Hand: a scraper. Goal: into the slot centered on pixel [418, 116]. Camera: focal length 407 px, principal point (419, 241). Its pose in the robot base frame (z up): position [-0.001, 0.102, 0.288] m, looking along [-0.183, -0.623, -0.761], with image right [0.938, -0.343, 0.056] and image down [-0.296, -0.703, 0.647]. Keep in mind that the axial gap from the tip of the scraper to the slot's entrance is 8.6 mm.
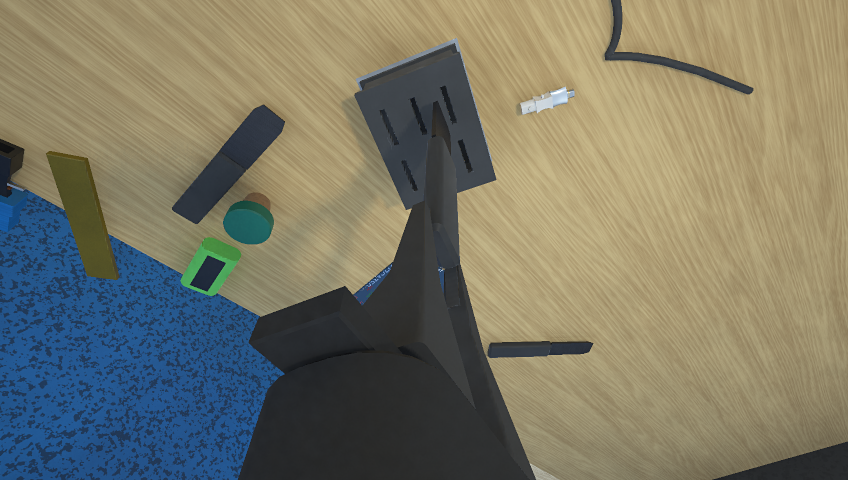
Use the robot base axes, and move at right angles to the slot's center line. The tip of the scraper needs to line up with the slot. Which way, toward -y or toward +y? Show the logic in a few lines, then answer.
Move to the right ≈ -14.8 mm, along [0.98, -0.21, 0.02]
Move further from the camera ≈ 2.2 mm, along [-0.22, -0.97, 0.11]
y: -14.8 × -0.21 + 2.2 × -0.97 = 1.0 mm
Answer: +y
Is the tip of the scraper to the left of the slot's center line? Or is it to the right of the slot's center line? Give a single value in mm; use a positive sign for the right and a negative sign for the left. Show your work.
Tip at (442, 114), slot at (418, 116)
Gap along the axis ≈ 8.6 mm
Pushed straight in, it lands at (441, 110)
Its miss has a component of 23.3 px to the right
Scale that way ≈ 1.58 px/mm
Offset = 23.3 / 1.58 = 14.7 mm
Answer: 14.7
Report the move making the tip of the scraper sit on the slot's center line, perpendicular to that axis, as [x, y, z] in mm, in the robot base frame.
[-14.9, 1.0, -0.1]
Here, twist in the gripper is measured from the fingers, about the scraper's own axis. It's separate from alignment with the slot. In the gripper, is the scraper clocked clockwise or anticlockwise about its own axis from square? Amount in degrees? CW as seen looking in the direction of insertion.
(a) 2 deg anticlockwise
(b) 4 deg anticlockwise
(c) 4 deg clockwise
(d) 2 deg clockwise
c
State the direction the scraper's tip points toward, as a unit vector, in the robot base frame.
[0.09, -0.04, -0.99]
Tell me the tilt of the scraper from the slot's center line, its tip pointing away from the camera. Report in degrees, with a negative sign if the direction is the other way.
-5
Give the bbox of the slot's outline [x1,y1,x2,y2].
[409, 97, 427, 135]
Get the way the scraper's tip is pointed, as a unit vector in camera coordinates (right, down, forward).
[0.05, -0.64, 0.77]
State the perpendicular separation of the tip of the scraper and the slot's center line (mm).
14.9 mm
